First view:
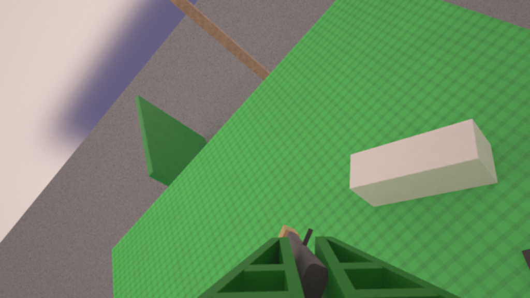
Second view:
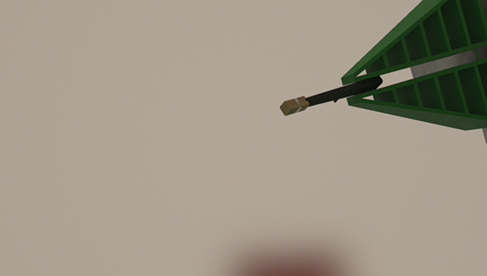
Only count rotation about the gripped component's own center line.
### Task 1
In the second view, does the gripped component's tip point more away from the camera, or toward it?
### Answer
toward
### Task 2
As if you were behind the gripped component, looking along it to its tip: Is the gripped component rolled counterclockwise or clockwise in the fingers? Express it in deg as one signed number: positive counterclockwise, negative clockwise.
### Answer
-24.5
